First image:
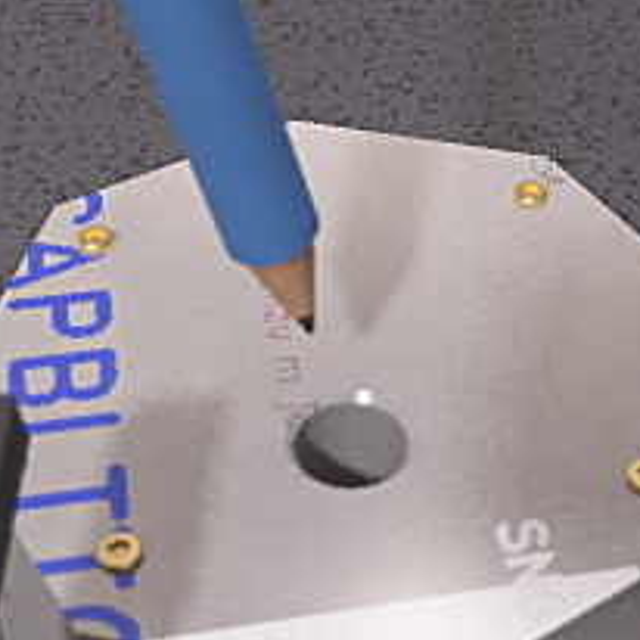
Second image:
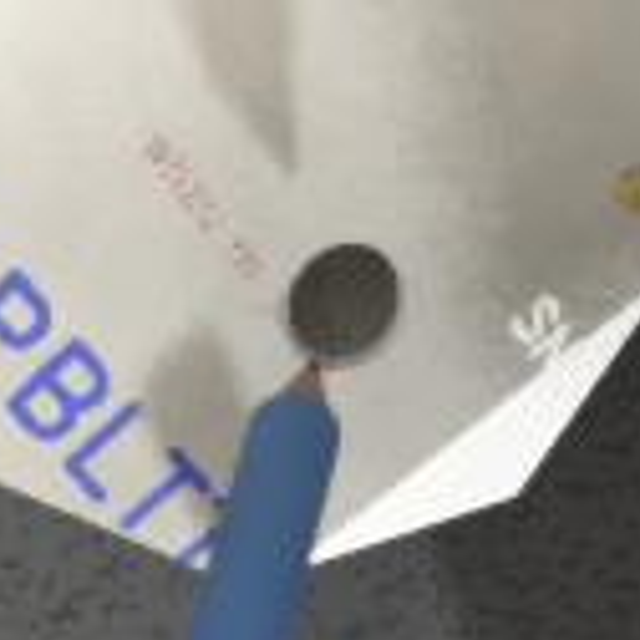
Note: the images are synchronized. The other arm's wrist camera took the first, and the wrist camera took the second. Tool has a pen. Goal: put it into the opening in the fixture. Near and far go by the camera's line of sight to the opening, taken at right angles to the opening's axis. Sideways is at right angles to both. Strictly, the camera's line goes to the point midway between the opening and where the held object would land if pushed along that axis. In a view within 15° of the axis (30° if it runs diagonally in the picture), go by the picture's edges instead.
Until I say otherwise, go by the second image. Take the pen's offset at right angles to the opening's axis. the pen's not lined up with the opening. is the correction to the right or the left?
to the right

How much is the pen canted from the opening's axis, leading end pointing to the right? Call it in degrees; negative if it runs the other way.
16

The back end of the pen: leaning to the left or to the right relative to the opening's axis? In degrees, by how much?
left, 16 deg

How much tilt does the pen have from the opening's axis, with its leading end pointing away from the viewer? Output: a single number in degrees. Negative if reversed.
-1
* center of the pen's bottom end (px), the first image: (311, 331)
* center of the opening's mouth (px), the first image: (351, 438)
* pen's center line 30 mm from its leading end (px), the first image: (200, 50)
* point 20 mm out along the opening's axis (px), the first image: (352, 282)
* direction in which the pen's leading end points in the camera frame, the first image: [0.23, 0.72, 0.65]
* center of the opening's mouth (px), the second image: (344, 305)
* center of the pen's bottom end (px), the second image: (313, 363)
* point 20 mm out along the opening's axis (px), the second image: (371, 404)
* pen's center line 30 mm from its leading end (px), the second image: (258, 564)
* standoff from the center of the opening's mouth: 12 mm
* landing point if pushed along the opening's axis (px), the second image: (300, 306)
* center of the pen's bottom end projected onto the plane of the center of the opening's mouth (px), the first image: (313, 420)

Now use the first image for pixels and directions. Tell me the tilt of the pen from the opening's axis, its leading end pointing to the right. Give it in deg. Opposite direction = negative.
15
